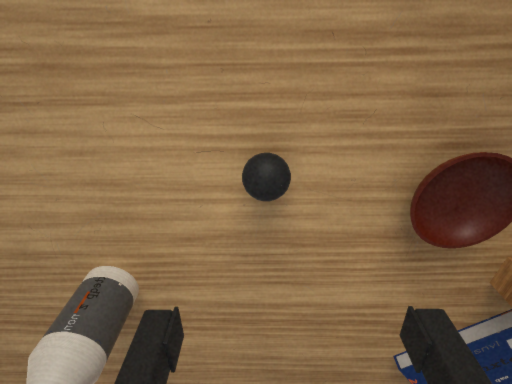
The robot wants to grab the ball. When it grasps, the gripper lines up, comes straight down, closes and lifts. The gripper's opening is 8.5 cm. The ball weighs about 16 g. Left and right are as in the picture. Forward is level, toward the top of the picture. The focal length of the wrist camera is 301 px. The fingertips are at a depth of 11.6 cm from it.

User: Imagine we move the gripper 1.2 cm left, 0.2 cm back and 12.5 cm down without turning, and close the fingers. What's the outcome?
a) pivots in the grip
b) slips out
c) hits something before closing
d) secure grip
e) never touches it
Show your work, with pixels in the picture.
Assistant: Open fingertips: (204, 182) and (317, 180)
Their height above the table: 2.2 cm
Way in: clear.
The fingers overlap it by 1.5 cm from their tips.
Width at the pads: 3.5 cm
Once gripped, the pads press on it about 10° from head-on.
Weight: about 16 g
Center of mass: (266, 177), 0.2 cm horizontally from the middle of where it's gripped
The pads can hold that.
Answer: d

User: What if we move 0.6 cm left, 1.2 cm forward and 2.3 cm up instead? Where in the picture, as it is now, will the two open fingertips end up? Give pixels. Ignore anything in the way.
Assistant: (138, 360) and (423, 360)

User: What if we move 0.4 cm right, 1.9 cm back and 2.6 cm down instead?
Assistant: (206, 301) and (380, 300)

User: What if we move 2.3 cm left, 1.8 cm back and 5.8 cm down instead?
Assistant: (170, 257) and (315, 256)

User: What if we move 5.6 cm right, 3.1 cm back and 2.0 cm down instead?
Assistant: (311, 329) and (487, 329)

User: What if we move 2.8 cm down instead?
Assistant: (195, 270) and (378, 268)

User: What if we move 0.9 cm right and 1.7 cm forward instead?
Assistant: (200, 290) and (438, 289)

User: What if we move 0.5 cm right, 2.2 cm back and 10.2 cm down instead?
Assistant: (225, 220) and (343, 219)

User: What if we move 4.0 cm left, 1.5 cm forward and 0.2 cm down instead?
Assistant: (69, 287) and (299, 285)
